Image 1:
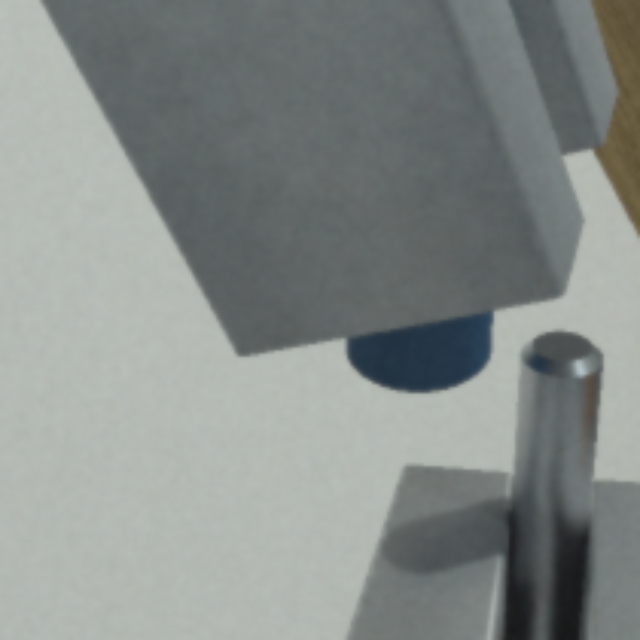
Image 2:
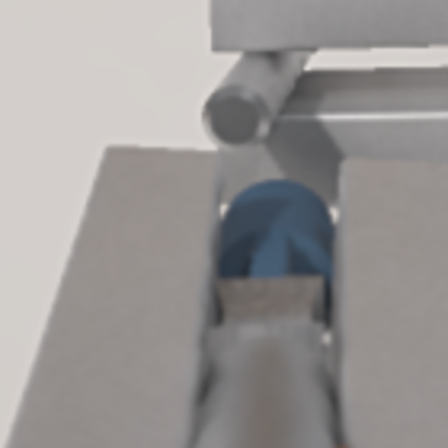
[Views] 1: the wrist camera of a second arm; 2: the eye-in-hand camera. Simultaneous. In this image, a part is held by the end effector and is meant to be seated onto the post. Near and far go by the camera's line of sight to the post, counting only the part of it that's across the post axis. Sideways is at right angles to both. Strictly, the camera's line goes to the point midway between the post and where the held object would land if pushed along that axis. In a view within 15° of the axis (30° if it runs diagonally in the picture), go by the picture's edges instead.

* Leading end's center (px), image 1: (419, 350)
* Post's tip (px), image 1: (562, 345)
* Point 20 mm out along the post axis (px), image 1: (580, 100)
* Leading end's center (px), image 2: (277, 235)
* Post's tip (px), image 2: (234, 120)
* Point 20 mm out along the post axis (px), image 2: (192, 182)
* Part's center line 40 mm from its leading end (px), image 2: (267, 429)
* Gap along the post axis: 1 mm
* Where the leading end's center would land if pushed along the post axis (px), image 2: (278, 232)
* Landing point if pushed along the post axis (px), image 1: (418, 359)
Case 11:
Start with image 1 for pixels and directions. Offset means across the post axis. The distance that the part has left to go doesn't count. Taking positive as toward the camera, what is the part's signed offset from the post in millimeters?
+3 mm
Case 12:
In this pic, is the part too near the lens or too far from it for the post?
Too near
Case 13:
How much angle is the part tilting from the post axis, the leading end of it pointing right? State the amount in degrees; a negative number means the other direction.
0
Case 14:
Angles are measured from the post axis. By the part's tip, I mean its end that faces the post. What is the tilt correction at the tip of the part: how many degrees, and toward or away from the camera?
7° toward the camera
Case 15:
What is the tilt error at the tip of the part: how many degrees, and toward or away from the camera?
7° away from the camera
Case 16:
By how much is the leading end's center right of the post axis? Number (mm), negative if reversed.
-11
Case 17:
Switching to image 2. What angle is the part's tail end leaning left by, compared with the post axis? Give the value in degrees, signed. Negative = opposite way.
-6
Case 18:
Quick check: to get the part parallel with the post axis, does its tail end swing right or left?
Left
